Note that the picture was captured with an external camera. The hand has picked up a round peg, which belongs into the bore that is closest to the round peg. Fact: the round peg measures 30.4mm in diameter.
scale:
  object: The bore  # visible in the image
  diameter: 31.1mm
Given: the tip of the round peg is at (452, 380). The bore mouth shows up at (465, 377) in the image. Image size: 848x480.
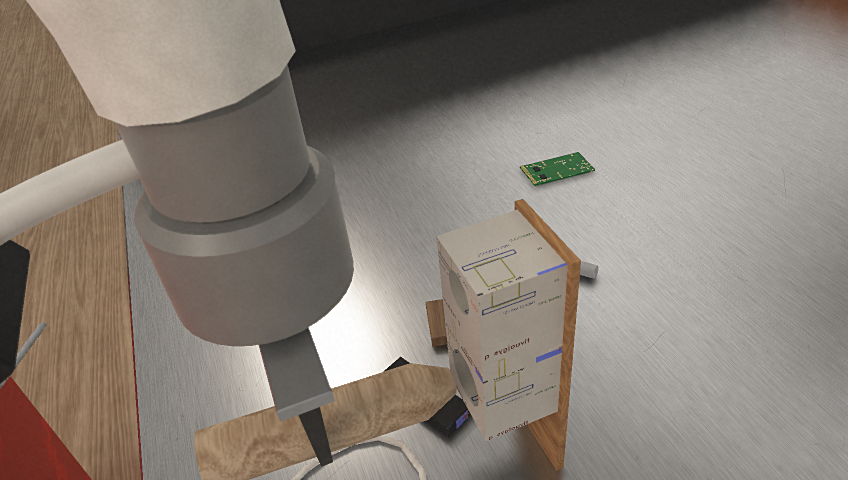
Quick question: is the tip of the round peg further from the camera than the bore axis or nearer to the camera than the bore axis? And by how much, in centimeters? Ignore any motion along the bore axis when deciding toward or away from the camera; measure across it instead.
Unclear from this view: probably between 0.10 cm further and 1.20 cm further. A closer look or another angle would help.
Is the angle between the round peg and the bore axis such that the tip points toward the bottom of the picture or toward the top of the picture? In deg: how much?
3.1 deg down
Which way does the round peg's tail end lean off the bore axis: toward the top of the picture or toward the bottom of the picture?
Up
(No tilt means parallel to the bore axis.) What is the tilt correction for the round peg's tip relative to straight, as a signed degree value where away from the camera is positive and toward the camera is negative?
+2.1°
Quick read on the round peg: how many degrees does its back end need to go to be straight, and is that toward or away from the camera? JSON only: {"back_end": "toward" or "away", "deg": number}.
{"back_end": "toward", "deg": 2.1}
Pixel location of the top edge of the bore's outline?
(454, 349)
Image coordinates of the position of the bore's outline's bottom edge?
(476, 406)
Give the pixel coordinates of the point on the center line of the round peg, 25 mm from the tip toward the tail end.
(407, 395)
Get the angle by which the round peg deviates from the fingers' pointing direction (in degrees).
90.0
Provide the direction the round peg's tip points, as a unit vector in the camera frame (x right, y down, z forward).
[0.95, -0.26, 0.19]
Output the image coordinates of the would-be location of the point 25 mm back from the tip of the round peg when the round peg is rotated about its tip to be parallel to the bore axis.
(408, 397)
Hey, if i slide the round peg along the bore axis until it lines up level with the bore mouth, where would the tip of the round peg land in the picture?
(461, 377)
